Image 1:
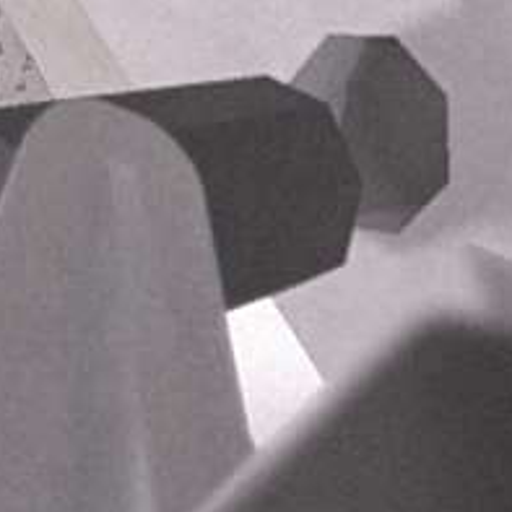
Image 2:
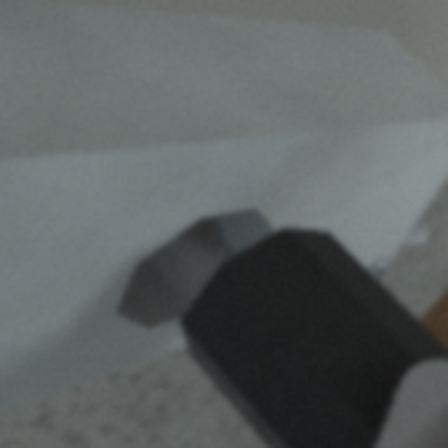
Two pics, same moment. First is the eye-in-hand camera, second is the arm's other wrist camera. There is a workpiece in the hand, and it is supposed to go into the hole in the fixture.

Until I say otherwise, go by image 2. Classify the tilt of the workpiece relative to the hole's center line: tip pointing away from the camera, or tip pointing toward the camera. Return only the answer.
away

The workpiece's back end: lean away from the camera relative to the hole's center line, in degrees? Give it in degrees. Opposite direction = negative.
-3.2
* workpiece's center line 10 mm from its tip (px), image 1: (231, 191)
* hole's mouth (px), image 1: (361, 130)
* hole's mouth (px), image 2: (201, 268)
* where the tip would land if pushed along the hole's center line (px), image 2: (214, 237)

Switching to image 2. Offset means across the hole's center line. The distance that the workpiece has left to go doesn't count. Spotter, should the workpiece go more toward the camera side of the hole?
No

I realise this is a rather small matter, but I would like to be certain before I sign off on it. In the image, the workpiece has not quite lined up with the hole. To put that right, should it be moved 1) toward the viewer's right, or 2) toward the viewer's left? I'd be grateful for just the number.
2

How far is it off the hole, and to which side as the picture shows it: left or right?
4.9 mm to the right
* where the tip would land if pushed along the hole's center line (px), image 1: (331, 171)
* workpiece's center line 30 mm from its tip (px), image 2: (379, 419)
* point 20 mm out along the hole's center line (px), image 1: (276, 141)
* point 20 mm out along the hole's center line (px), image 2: (270, 353)

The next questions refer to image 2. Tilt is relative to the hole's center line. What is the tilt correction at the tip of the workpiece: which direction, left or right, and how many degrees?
Right, 2.4°

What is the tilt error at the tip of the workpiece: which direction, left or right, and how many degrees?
Left, 2.4°
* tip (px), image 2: (257, 288)
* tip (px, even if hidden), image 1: (280, 179)

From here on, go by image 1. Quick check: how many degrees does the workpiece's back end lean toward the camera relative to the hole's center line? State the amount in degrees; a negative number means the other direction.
-3.1

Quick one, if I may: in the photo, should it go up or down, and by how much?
Up, 4.9 mm

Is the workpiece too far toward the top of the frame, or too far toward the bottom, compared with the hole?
Too far toward the bottom

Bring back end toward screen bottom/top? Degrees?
Toward screen top, 2.4°

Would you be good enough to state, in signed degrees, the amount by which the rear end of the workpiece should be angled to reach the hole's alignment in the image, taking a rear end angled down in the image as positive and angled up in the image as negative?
-2.4°
